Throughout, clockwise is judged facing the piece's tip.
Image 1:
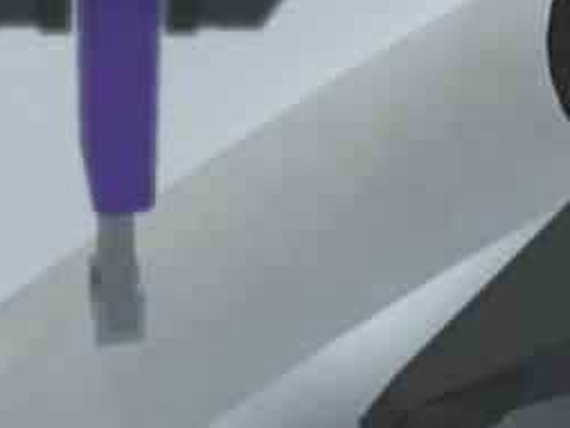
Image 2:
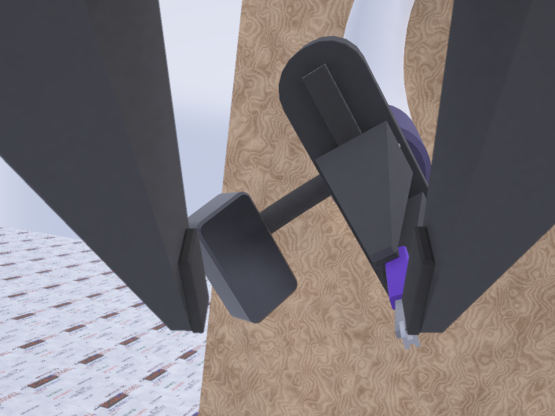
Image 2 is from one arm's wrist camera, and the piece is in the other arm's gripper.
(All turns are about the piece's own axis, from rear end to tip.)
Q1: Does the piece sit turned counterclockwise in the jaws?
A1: no
